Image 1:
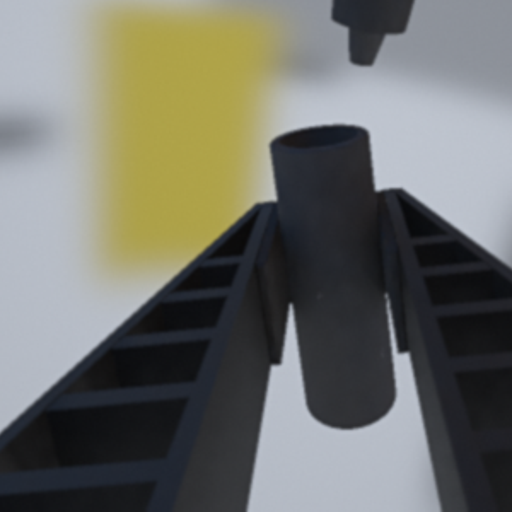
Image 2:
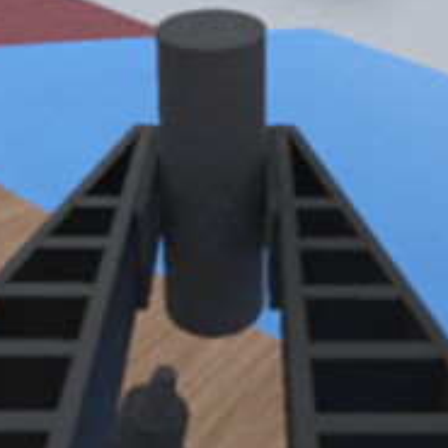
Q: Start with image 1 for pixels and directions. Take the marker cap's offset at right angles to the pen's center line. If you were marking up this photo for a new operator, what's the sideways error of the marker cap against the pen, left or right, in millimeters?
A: Left, 4.4 mm

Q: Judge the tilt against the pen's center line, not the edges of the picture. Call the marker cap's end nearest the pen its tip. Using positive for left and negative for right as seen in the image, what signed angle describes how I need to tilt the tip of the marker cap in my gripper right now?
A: -16°

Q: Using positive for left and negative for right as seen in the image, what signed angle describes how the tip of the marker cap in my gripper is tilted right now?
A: 16°

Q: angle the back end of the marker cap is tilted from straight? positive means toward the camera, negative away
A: +11°
